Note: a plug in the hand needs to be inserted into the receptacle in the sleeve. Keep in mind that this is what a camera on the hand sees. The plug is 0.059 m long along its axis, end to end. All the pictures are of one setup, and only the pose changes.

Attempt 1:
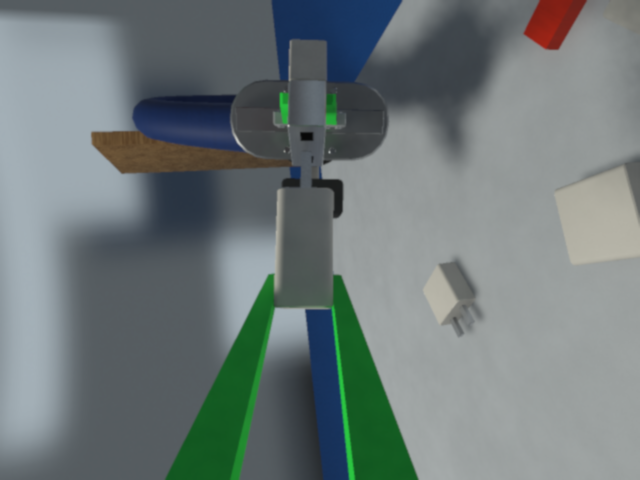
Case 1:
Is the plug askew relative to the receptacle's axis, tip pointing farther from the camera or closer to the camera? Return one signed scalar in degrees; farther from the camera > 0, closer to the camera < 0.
0
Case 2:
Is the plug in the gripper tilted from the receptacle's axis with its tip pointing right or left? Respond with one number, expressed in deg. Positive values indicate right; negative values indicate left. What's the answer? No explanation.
0
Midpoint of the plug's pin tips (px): (306, 164)
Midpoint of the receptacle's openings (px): (307, 148)
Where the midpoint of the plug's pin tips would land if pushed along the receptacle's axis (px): (307, 148)

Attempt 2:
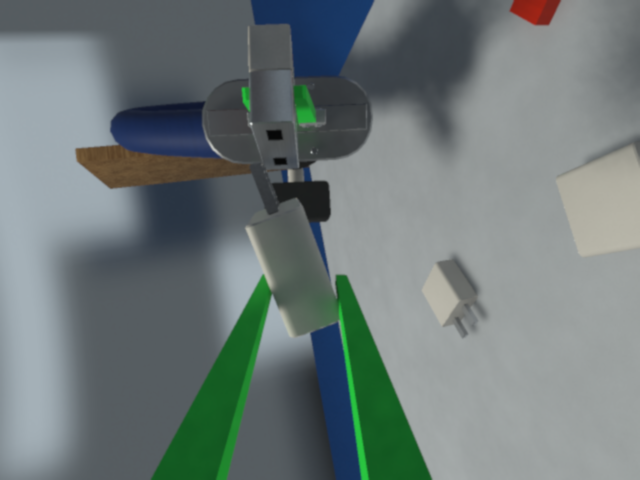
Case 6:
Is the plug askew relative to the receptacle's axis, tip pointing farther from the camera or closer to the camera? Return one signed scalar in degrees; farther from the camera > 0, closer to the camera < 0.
-21
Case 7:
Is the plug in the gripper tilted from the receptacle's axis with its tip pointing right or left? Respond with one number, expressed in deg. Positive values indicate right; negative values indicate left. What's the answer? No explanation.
-19
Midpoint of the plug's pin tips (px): (257, 164)
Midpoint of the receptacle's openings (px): (277, 149)
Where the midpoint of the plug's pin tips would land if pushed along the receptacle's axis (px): (256, 150)

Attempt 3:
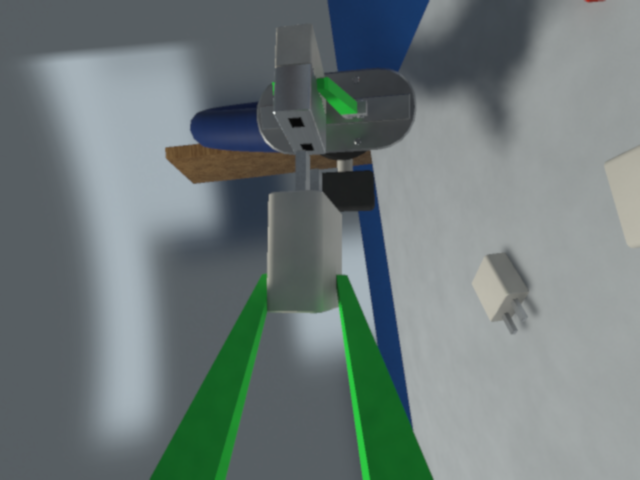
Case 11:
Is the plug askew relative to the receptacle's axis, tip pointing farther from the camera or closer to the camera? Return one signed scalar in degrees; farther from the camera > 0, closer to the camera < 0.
-4
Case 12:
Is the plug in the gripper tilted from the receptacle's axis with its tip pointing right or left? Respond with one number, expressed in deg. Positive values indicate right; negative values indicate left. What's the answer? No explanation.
-1
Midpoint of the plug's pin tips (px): (310, 162)
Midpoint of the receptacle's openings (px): (302, 135)
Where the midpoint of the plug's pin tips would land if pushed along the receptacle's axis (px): (310, 135)
